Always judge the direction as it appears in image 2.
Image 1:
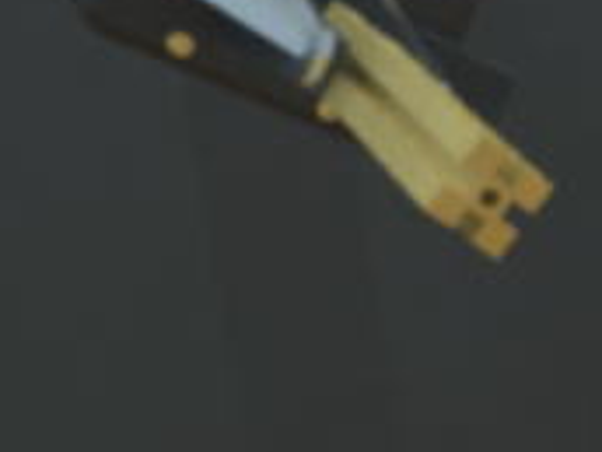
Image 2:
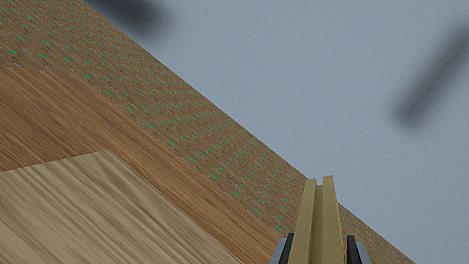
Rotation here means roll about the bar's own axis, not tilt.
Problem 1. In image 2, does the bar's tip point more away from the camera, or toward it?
Away
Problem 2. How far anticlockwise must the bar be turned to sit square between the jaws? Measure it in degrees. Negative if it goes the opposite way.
-12
